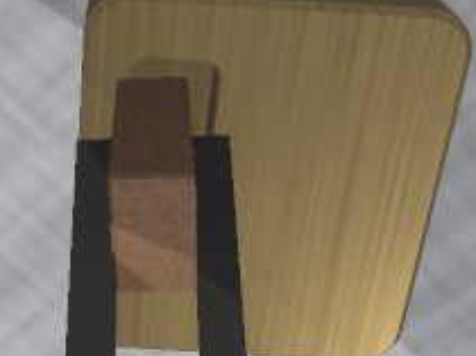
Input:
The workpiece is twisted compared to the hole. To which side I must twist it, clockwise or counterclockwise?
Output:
Clockwise
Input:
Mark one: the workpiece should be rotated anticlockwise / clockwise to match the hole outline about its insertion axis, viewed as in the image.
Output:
clockwise
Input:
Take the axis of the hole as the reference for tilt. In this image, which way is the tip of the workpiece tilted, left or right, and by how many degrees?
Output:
Right, 2 degrees
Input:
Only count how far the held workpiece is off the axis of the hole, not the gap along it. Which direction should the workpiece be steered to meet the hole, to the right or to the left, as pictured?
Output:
It should be steered to the right.
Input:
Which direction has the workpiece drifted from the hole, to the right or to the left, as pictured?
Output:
It has drifted to the left.
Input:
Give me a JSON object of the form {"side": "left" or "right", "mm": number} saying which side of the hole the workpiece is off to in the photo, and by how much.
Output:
{"side": "left", "mm": 2.3}
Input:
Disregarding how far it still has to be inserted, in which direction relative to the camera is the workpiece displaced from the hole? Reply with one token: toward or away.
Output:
away
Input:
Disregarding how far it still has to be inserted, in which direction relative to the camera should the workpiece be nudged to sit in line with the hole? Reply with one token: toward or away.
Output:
toward
